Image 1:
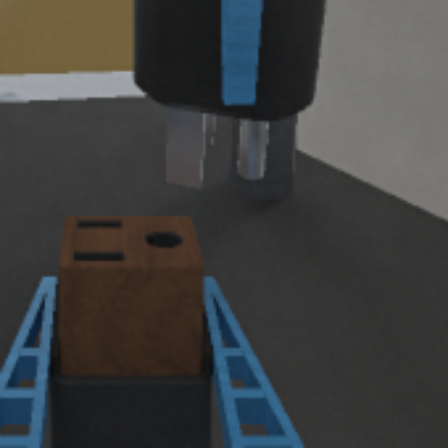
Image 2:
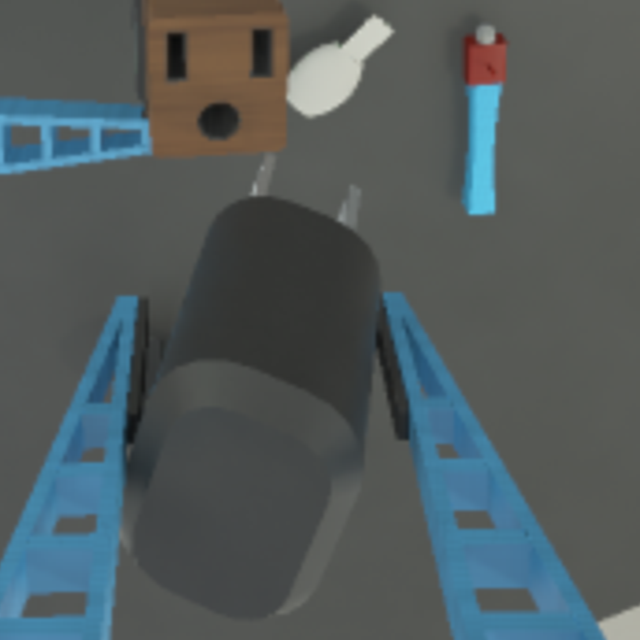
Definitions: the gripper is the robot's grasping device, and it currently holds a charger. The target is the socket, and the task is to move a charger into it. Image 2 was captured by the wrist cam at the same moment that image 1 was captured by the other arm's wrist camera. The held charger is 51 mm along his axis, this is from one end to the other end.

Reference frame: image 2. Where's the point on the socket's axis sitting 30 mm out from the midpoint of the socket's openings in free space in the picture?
[247, 207]
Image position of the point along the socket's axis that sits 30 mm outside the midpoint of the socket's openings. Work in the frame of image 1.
[130, 65]
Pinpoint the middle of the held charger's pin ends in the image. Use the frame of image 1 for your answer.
[217, 168]
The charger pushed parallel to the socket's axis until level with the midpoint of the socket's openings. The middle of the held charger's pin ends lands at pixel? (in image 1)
[217, 215]
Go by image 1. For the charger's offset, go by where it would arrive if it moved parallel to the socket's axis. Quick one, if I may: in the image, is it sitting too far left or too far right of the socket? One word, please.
right
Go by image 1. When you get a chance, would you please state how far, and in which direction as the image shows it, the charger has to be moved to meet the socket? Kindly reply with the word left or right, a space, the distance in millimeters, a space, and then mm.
left 15.4 mm
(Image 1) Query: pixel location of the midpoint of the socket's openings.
[129, 239]
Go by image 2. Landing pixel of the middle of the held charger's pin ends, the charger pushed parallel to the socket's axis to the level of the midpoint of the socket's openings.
[285, 179]
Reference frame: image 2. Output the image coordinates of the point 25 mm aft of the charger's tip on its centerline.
[269, 335]
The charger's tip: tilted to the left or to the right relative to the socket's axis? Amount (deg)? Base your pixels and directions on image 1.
1.5° left
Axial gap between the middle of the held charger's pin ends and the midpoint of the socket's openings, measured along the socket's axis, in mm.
8.9 mm
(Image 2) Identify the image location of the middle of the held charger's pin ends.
[296, 215]
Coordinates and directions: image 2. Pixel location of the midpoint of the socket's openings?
[219, 86]
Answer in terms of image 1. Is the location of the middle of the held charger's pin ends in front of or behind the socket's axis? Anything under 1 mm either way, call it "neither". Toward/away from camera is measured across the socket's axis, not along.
Behind
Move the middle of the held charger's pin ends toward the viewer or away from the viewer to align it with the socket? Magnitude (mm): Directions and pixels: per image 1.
11.8 mm toward
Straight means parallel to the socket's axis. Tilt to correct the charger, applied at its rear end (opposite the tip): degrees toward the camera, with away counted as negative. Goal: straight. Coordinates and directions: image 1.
-18.3°
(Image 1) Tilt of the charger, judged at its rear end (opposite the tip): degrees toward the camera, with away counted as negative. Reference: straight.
18.3°
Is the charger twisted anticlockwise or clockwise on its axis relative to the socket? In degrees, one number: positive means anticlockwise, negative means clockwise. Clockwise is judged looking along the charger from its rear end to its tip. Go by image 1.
-16.7
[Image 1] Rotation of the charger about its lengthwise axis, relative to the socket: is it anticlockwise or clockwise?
Clockwise
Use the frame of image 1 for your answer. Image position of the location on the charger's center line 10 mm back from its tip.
[220, 121]
